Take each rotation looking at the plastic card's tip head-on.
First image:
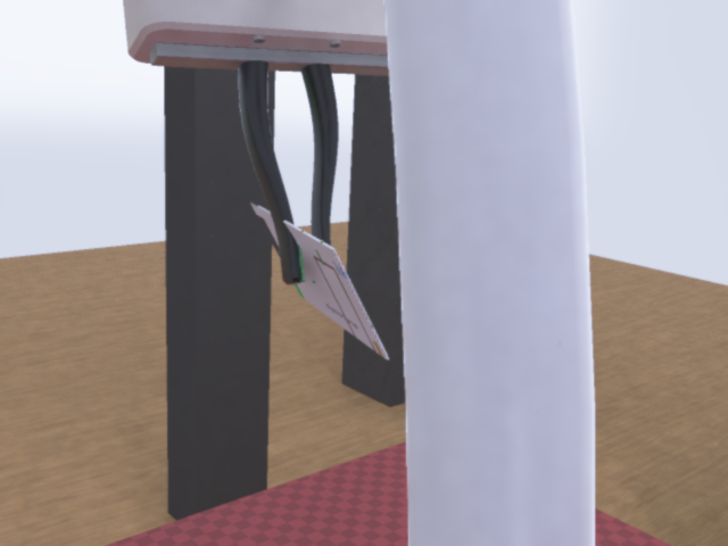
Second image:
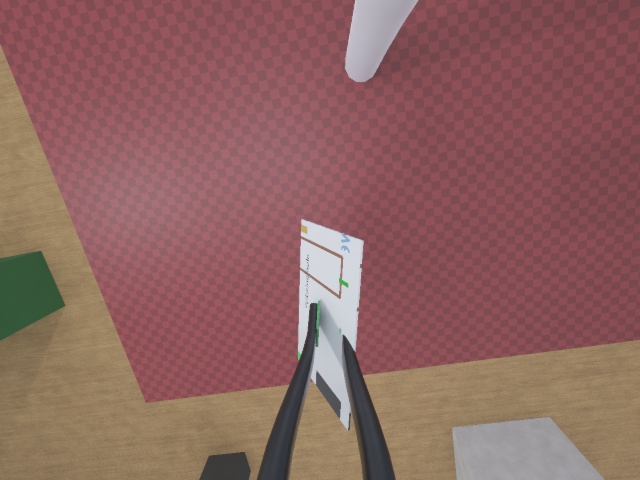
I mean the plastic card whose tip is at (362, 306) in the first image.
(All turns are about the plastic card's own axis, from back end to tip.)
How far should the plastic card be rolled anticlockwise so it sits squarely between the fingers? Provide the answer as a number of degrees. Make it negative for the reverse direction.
-30.0

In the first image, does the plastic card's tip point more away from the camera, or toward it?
toward
